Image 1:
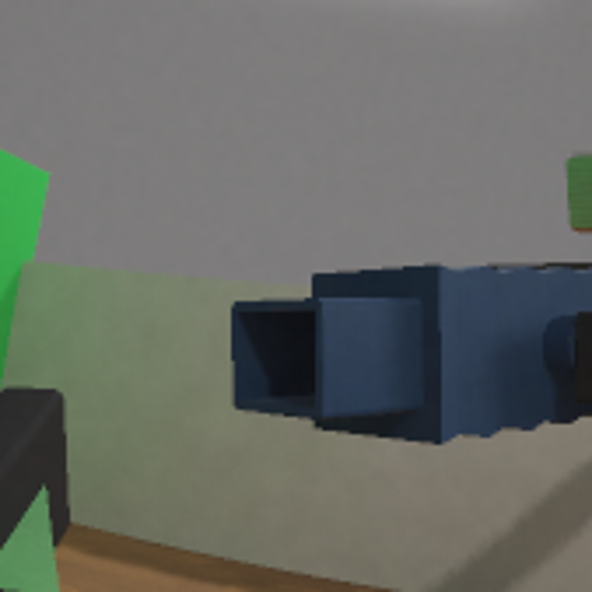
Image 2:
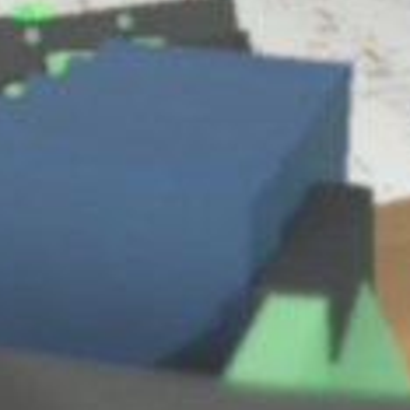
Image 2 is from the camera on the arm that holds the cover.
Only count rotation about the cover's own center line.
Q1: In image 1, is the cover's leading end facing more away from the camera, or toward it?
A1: toward
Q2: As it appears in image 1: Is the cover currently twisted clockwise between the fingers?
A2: no
